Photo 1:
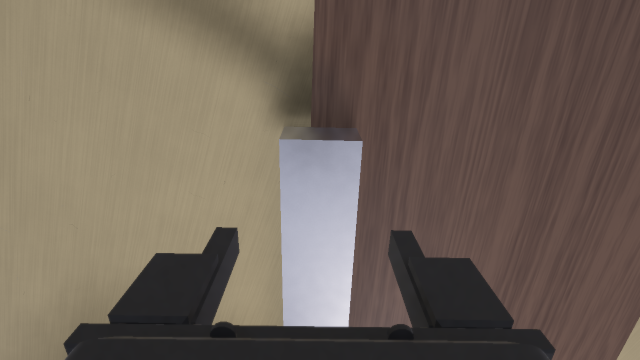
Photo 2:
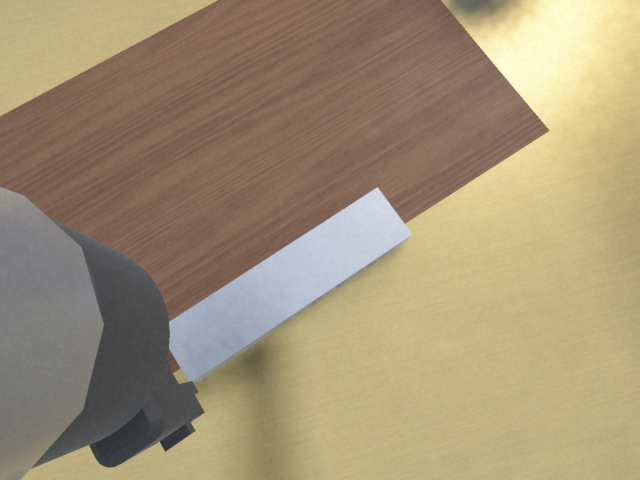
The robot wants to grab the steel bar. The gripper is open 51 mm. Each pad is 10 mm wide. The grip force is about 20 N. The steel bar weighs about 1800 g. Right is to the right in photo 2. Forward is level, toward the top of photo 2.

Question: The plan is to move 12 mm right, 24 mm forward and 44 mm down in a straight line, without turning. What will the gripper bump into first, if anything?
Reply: Nothing
